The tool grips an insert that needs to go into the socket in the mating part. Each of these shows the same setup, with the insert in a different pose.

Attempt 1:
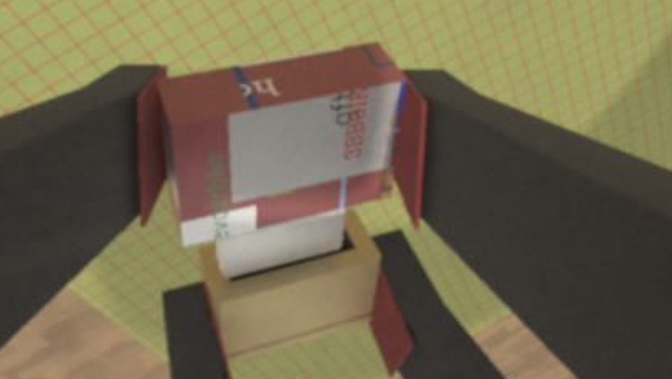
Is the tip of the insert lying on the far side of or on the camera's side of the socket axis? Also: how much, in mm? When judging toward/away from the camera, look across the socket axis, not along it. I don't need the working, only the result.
2.7 mm to the camera's side

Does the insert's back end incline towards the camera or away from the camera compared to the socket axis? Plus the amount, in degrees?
0°

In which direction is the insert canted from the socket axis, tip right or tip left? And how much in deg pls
0°

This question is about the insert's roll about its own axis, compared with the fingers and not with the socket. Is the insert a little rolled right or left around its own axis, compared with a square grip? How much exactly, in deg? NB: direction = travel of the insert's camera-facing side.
19° right

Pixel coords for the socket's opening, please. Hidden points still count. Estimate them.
(289, 253)

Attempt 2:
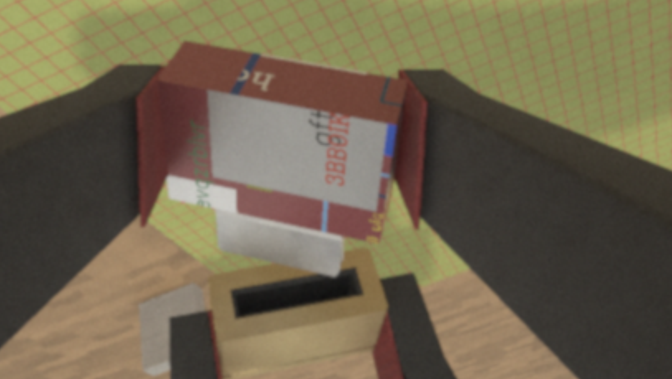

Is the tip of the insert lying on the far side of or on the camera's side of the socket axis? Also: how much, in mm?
3.6 mm to the far side

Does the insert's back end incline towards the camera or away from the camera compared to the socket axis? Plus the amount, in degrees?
11° away

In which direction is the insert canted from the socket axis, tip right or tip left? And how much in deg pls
2° right

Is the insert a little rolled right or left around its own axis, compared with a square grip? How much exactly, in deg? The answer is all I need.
16° left

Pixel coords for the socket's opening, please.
(297, 292)

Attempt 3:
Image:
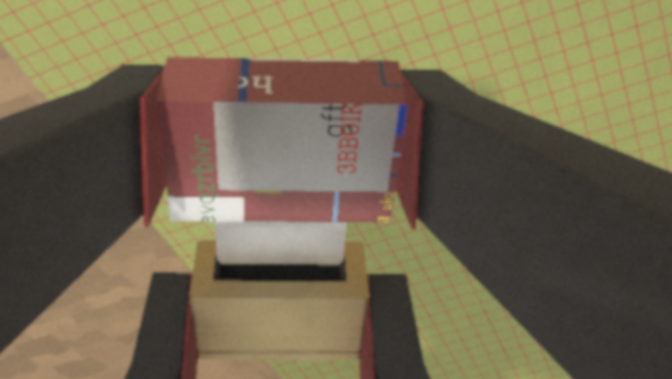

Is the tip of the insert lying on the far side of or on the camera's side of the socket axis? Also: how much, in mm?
0.0 mm

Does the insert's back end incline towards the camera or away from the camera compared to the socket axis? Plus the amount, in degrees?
0°

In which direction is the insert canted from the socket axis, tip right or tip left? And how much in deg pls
0°

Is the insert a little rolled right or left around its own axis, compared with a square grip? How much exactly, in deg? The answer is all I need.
0°

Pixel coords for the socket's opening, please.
(280, 268)

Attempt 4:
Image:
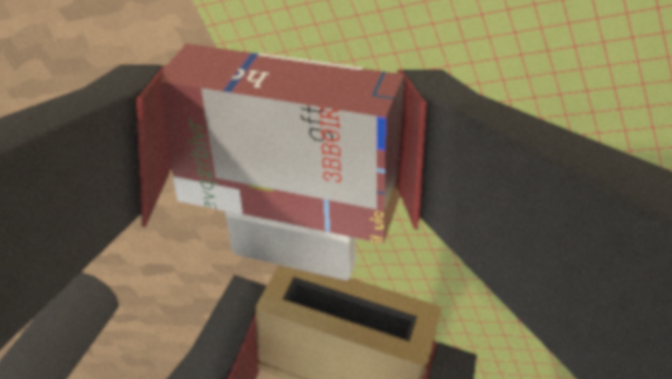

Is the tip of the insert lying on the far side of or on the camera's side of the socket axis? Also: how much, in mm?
3.5 mm to the far side

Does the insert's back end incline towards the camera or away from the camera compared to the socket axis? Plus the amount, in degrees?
2° away

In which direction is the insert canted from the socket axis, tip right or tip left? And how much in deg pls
5° right

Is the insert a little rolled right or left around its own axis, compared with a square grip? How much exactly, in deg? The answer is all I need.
20° left

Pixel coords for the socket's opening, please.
(349, 307)

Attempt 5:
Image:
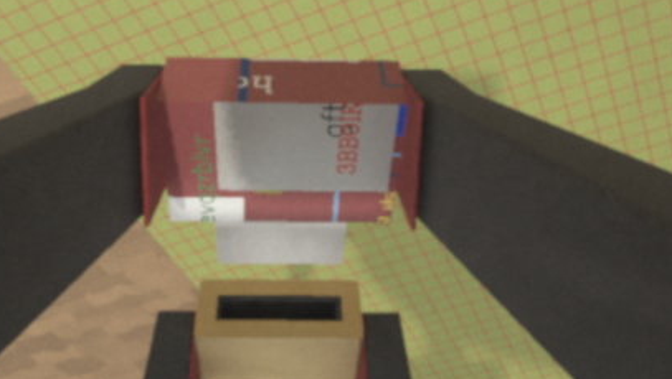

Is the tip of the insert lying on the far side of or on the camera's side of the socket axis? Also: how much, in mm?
0.1 mm to the camera's side

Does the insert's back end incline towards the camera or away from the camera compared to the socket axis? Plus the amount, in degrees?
0°

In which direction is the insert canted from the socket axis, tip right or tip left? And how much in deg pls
0°

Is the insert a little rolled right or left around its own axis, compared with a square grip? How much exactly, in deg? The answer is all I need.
0°

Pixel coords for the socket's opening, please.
(279, 307)

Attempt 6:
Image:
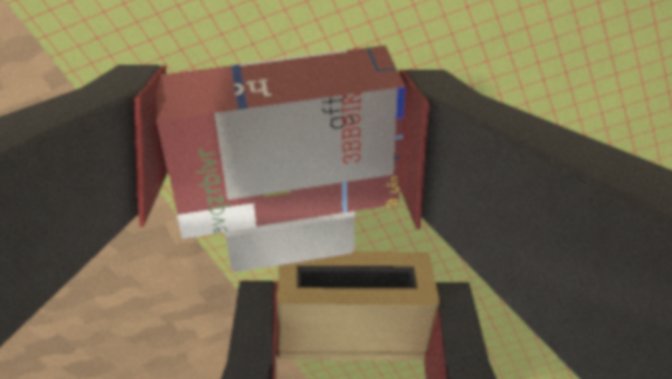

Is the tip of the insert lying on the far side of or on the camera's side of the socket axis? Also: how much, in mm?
10.3 mm to the camera's side

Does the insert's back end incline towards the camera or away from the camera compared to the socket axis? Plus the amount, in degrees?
1° towards

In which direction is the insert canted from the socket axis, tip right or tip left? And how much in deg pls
4° right

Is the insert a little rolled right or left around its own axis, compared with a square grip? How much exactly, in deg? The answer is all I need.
9° right

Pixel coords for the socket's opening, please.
(356, 277)

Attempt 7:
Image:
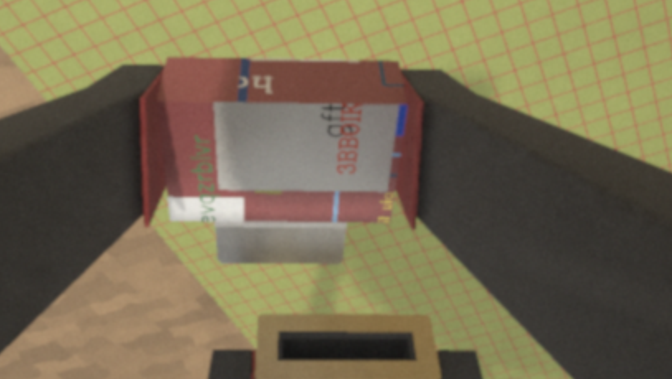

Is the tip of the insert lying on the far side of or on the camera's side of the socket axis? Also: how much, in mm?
13.3 mm to the far side

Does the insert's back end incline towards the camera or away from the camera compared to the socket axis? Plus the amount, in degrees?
0°

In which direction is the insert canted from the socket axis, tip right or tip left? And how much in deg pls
0°

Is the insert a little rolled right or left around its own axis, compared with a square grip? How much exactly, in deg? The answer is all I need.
0°

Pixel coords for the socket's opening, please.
(346, 346)

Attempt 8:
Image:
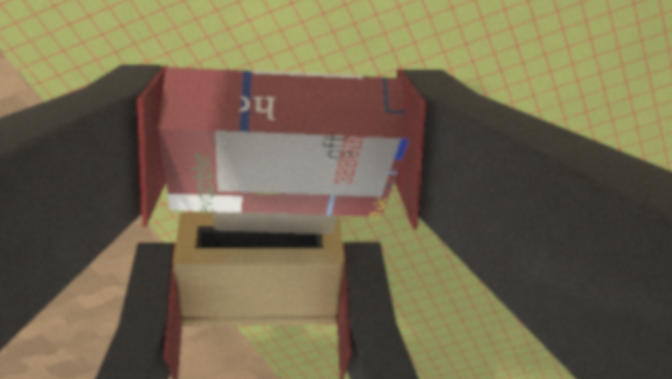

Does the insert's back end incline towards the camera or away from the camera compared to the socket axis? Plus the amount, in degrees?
16° towards

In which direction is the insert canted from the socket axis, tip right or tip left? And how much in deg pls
2° left

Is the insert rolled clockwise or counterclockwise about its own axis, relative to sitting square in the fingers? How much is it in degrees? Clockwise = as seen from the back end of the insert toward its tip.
0°

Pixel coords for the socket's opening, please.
(259, 236)
